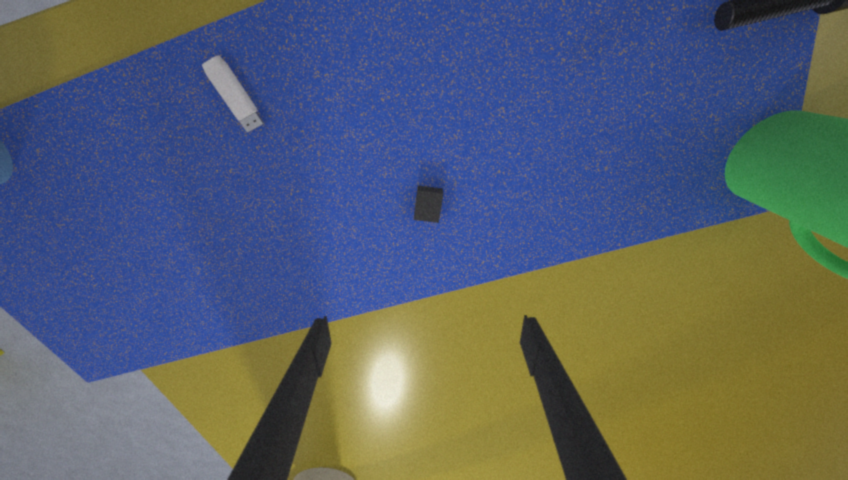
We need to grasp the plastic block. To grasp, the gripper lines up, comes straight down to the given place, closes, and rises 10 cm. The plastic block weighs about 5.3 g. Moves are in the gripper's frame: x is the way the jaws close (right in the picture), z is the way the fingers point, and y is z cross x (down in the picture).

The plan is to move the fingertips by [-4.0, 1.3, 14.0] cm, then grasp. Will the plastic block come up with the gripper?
No.
